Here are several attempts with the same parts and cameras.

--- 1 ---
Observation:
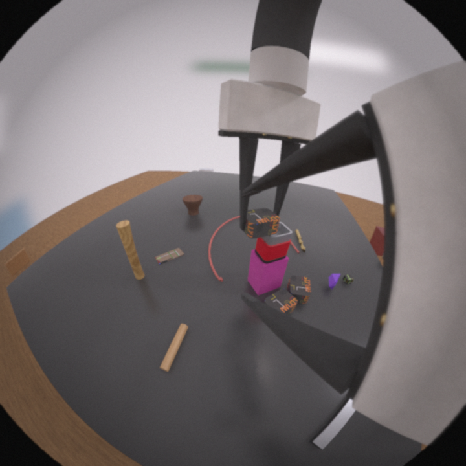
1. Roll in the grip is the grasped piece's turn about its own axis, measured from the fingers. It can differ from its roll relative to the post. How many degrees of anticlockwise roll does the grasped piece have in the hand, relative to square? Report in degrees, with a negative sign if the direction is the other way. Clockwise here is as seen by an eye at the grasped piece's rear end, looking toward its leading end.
0
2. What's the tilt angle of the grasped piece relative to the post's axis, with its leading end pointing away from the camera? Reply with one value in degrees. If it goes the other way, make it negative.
-2
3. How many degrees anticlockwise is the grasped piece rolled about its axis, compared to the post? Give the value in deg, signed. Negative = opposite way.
0
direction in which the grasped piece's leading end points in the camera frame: [-0.05, 0.84, 0.55]
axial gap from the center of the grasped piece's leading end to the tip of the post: 1.8 mm

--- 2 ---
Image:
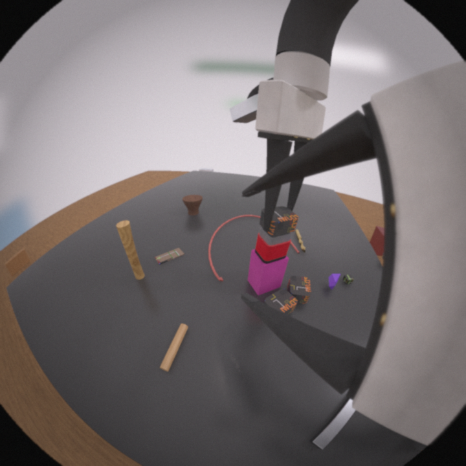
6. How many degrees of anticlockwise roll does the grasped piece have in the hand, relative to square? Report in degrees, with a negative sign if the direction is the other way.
-21
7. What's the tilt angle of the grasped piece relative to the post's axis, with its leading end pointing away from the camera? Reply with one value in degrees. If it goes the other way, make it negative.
0
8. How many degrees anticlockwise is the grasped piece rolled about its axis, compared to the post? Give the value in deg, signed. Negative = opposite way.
0
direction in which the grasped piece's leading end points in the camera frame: [-0.07, 0.81, 0.58]
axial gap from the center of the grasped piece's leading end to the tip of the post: 4.1 mm

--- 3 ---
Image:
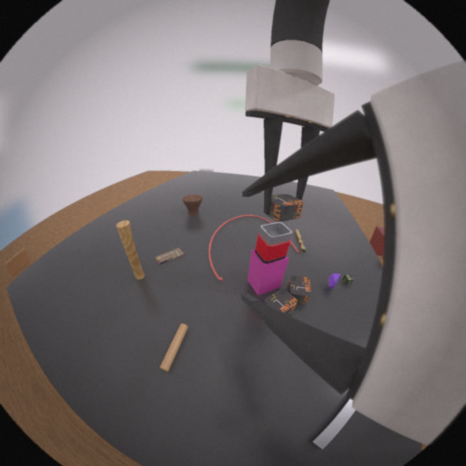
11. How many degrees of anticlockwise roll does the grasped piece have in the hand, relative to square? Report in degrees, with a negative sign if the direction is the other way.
4
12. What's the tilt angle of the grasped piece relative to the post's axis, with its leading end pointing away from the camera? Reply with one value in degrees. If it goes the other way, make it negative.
-3
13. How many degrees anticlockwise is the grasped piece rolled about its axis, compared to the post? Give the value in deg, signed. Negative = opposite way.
2
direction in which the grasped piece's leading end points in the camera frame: [-0.04, 0.86, 0.52]
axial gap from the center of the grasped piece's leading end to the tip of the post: 25.0 mm
